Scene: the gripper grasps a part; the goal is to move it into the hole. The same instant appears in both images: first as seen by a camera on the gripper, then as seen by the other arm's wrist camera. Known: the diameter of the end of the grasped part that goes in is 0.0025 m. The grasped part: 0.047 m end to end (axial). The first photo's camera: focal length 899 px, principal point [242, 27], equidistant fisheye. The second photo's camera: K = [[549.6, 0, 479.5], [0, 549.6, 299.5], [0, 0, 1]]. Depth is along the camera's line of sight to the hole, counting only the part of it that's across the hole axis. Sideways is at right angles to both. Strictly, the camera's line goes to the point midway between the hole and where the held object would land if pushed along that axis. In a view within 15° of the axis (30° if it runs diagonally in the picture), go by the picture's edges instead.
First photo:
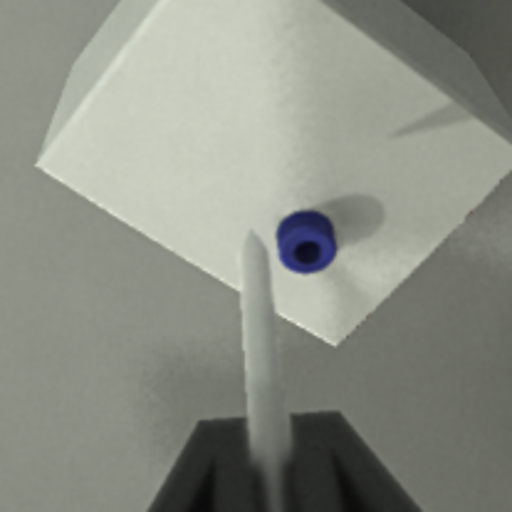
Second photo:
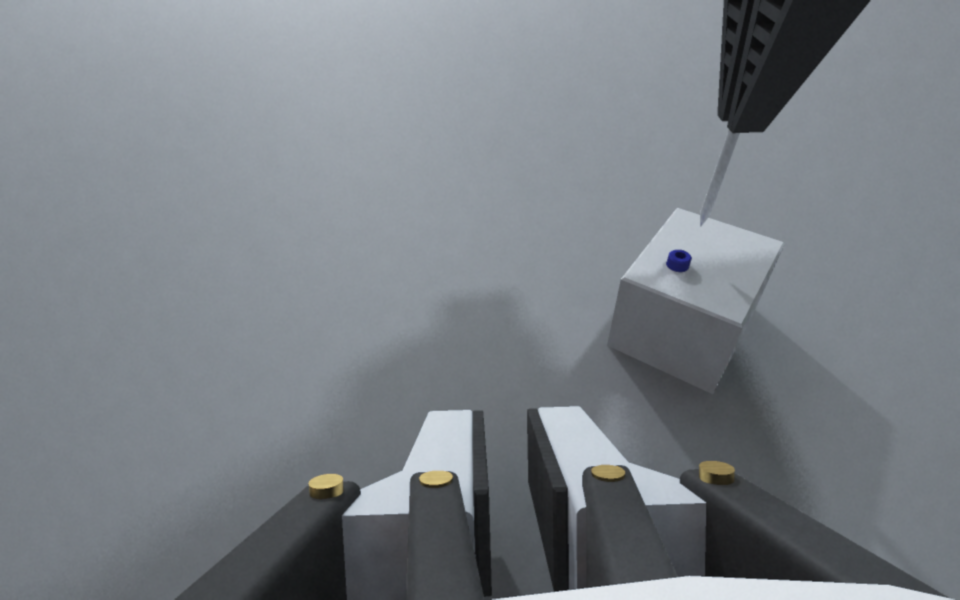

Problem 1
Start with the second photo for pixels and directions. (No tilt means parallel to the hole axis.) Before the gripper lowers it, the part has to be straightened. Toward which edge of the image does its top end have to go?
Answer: Left
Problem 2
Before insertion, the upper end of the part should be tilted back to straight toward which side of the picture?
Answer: Left
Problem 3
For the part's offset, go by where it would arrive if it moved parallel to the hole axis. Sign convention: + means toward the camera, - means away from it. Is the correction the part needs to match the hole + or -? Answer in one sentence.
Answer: The correction is +.
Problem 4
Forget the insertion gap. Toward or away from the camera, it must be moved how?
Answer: Toward the camera
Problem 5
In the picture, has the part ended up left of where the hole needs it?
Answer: No
